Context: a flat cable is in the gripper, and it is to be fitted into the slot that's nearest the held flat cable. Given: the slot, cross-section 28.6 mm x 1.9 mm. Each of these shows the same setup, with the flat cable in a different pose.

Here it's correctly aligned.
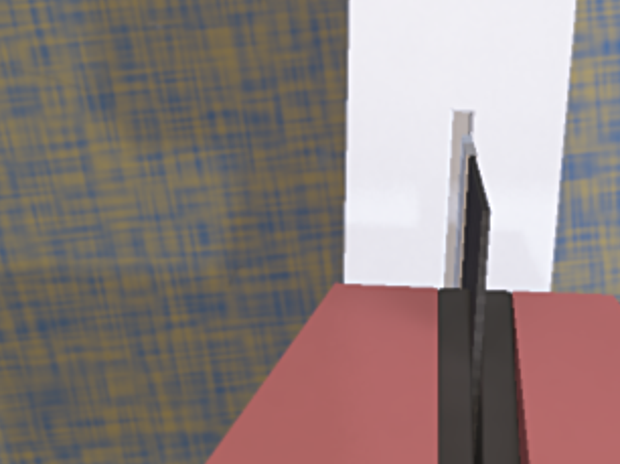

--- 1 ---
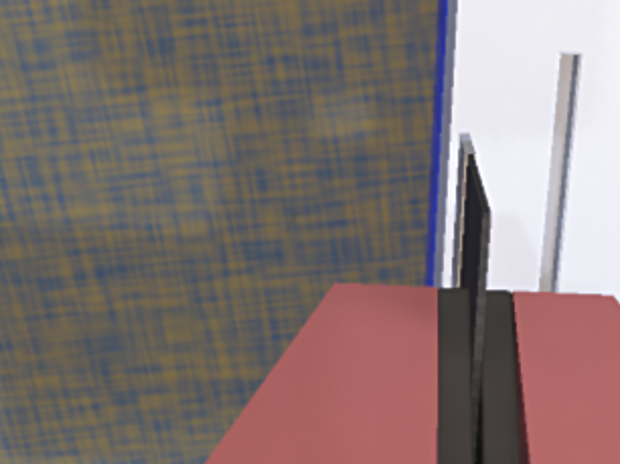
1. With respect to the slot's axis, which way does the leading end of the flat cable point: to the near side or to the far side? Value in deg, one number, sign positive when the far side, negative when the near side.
+2
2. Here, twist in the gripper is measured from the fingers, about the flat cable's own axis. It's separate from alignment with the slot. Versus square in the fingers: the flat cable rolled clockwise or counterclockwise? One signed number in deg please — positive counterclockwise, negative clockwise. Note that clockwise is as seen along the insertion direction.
0
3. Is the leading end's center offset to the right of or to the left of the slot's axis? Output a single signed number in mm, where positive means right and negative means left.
-12
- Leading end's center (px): (456, 278)

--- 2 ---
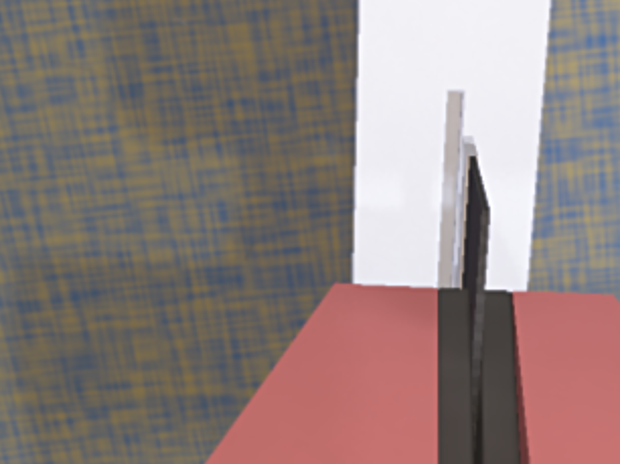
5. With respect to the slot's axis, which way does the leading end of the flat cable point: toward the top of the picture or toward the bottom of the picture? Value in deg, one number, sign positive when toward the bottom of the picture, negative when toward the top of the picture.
0
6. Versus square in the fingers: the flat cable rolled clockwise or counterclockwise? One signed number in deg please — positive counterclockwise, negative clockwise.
0
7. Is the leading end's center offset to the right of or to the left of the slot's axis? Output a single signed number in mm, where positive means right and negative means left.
0
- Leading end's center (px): (459, 281)

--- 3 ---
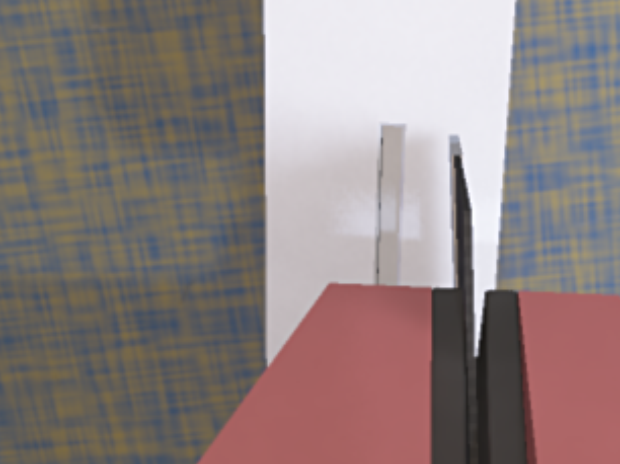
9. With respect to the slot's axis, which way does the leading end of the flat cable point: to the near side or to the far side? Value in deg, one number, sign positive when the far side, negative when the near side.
0
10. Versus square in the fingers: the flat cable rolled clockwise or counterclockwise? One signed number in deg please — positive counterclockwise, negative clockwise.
+5
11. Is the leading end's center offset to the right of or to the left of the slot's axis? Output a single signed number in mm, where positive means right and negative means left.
+7
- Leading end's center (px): (457, 281)

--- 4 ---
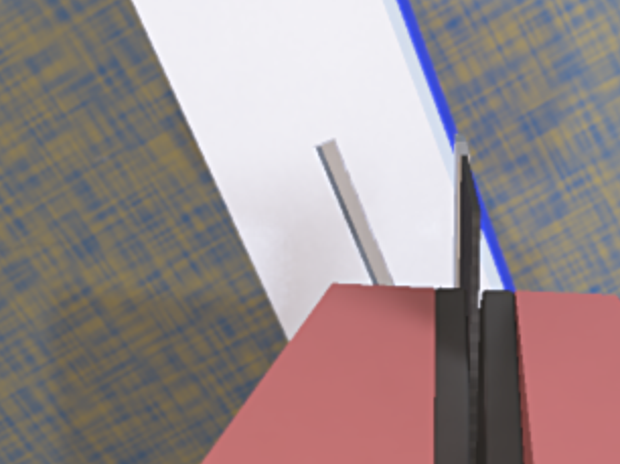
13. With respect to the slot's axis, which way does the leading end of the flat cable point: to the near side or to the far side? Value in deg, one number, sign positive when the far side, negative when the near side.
0
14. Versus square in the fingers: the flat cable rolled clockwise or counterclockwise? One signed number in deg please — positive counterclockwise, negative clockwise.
+2
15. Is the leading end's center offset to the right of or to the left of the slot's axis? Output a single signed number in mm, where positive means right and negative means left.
+8
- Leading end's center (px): (457, 280)

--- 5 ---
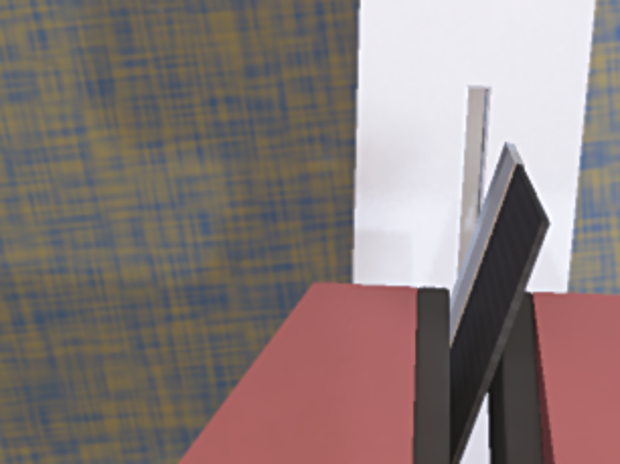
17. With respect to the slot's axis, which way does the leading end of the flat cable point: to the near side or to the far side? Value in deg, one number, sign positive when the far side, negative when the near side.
0
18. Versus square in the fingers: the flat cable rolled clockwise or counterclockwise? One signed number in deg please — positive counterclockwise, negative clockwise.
-16
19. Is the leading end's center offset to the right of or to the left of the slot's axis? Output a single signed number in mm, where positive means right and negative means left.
-1
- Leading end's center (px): (460, 281)

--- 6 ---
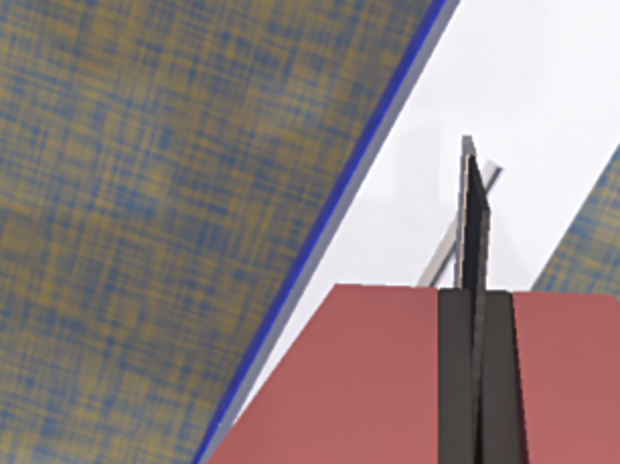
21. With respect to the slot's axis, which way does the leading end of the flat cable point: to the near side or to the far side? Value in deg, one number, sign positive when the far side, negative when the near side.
0
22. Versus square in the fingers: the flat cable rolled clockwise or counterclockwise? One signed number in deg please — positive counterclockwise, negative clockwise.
0
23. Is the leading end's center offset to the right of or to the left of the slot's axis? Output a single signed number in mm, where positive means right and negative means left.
+3
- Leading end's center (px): (458, 281)

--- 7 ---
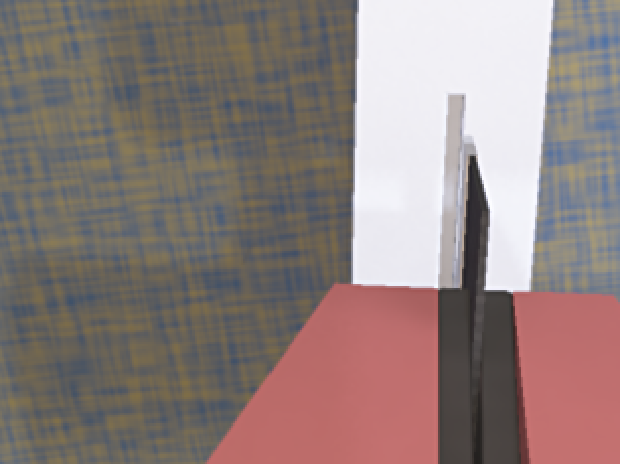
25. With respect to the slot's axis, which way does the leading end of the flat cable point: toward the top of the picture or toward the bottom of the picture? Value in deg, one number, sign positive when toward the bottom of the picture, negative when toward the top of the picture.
0
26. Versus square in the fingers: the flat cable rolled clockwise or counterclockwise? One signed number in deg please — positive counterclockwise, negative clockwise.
0
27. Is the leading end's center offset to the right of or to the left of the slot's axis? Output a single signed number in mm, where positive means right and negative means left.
0
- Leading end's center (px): (458, 281)
